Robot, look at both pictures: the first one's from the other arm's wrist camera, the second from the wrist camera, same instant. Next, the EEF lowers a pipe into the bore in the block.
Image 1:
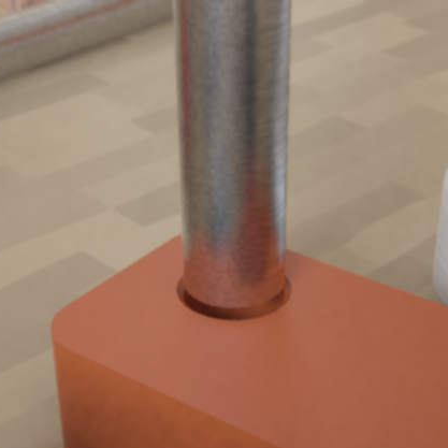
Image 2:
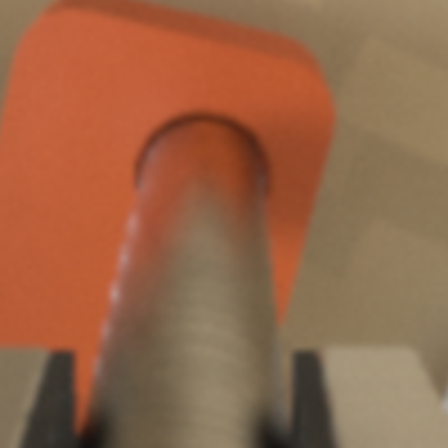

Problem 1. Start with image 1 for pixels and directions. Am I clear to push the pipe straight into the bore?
Yes. It's lined up and straight, so push it straight in.
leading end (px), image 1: [234, 280]
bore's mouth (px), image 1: [234, 288]
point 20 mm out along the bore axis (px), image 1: [234, 186]
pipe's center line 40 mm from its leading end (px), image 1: [232, 59]
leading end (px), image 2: [202, 180]
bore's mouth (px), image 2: [202, 177]
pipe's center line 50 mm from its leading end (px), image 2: [195, 281]
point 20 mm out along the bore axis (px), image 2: [200, 212]
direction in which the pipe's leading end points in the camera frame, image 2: [0.00, -0.26, 0.97]
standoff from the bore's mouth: 1.8 mm
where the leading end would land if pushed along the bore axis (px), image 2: [202, 177]
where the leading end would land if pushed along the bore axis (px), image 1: [234, 288]
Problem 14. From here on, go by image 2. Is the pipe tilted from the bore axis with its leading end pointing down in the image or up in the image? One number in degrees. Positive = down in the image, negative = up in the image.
0
